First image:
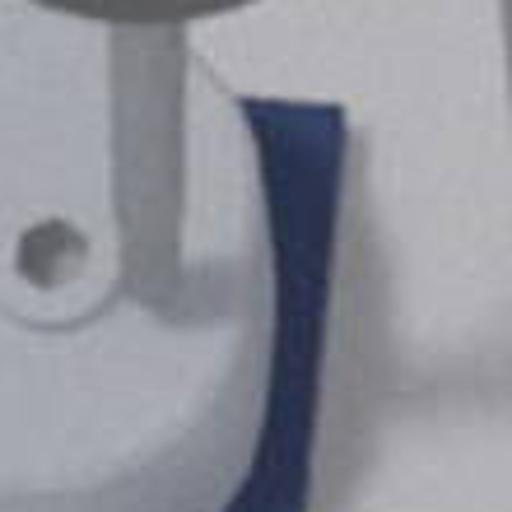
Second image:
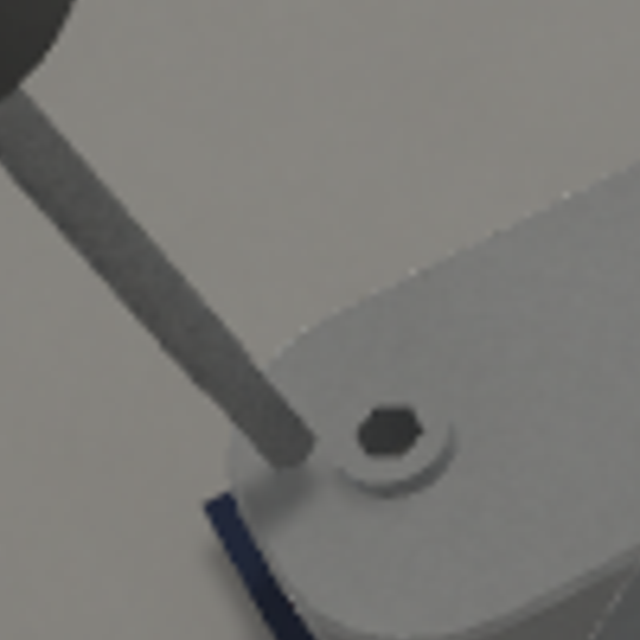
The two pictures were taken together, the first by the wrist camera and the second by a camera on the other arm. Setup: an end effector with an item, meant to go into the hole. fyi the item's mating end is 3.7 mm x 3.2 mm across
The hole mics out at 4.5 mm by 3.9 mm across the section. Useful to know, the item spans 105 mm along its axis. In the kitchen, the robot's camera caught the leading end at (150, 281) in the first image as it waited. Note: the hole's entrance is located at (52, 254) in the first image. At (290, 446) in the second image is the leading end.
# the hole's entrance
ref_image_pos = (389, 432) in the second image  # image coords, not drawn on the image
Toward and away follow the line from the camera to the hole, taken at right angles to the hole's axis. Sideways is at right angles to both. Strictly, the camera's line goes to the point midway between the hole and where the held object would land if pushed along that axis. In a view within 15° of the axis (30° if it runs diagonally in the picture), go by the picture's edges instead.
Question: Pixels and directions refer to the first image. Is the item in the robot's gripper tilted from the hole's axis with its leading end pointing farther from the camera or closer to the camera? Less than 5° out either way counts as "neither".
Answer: neither

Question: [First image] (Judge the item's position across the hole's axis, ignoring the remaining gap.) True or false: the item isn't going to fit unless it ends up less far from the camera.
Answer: False

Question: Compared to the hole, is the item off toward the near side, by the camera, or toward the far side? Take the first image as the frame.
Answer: Toward the near side, 3.5 mm.

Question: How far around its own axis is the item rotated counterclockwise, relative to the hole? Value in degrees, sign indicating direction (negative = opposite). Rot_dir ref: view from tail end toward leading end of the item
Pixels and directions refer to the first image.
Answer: 7.7

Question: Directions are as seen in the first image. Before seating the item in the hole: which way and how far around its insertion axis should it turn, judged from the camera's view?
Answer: clockwise 7.7°

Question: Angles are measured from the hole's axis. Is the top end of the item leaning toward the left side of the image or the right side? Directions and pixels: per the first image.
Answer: Right side

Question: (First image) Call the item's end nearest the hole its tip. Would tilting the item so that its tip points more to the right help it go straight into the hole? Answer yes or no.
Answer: yes

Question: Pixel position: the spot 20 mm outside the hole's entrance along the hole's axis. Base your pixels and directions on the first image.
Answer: (5, 91)

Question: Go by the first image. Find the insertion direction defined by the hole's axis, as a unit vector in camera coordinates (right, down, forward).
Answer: [0.09, 0.60, 0.79]

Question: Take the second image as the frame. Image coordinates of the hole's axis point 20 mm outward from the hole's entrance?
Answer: (284, 260)

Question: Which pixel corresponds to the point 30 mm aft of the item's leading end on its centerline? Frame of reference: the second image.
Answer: (76, 201)

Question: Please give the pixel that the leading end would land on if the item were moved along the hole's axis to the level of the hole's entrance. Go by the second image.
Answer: (297, 457)

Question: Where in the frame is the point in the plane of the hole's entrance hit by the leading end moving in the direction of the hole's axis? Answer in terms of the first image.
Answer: (152, 290)
